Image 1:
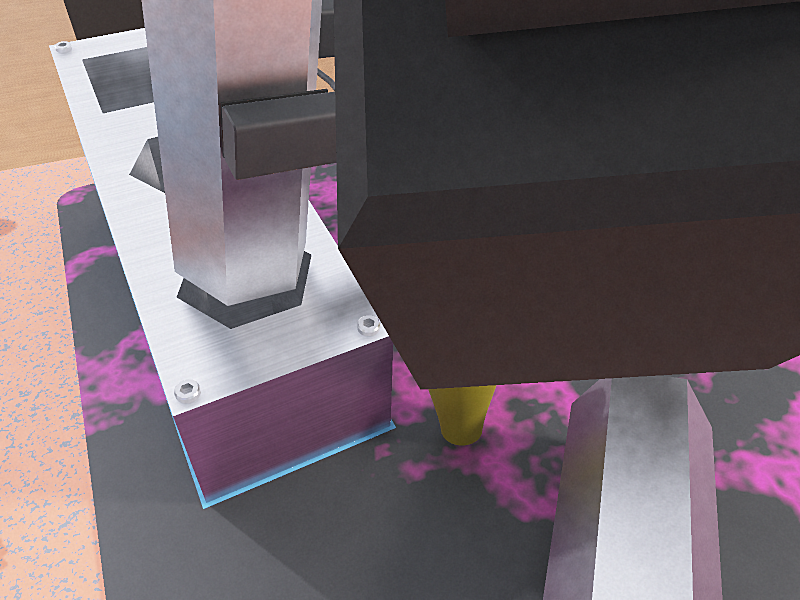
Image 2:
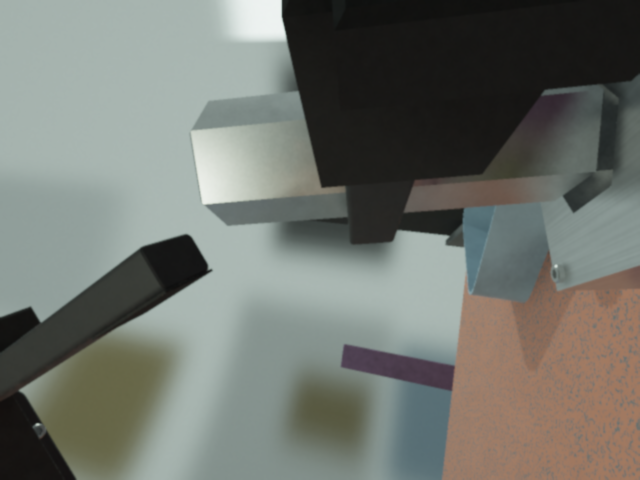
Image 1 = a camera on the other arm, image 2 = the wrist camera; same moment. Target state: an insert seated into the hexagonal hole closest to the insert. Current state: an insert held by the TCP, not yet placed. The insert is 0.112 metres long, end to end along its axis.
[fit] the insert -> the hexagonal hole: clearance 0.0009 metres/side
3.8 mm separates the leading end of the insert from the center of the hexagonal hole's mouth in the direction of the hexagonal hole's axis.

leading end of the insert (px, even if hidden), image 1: [242, 258]
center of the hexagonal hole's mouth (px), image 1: [246, 275]
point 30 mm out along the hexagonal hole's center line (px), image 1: [232, 201]
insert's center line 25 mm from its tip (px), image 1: [241, 196]
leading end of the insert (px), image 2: [562, 134]
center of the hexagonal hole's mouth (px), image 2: [577, 144]
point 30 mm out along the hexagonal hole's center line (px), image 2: [474, 154]
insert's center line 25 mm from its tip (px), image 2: [480, 142]
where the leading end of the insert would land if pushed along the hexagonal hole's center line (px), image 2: [576, 132]
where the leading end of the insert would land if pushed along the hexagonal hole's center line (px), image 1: [244, 267]
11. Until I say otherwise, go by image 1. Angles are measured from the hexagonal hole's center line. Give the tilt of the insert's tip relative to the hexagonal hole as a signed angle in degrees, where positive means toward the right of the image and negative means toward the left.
-7°
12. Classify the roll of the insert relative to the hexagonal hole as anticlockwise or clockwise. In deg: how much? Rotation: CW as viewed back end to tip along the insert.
0 degrees
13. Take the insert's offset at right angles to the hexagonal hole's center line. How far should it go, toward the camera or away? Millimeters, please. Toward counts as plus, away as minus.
+3.6 mm
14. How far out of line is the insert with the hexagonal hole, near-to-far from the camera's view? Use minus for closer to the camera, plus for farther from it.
+3.6 mm
